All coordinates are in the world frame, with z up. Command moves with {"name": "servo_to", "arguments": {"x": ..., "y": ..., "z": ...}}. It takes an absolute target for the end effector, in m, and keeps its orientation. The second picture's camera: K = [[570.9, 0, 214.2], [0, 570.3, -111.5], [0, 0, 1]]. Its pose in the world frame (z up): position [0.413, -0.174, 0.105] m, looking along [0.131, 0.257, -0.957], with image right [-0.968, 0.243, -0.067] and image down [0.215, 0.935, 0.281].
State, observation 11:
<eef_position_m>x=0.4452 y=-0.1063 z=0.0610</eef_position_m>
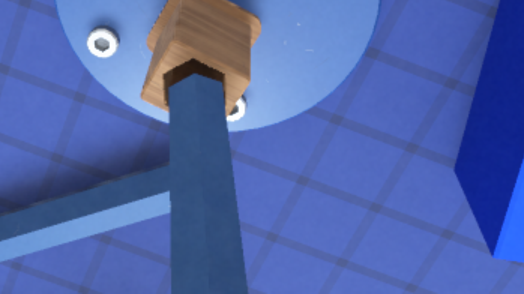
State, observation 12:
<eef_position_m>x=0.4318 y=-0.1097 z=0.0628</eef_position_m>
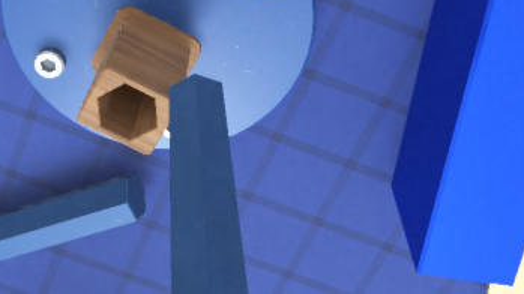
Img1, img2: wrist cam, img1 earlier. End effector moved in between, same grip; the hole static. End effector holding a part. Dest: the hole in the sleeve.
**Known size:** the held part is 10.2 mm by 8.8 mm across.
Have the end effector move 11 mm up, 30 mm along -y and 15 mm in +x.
{"name": "servo_to", "arguments": {"x": 0.4468, "y": -0.1397, "z": 0.0738}}
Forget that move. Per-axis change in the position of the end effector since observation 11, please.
x=-0.0134 y=-0.0034 z=0.0018
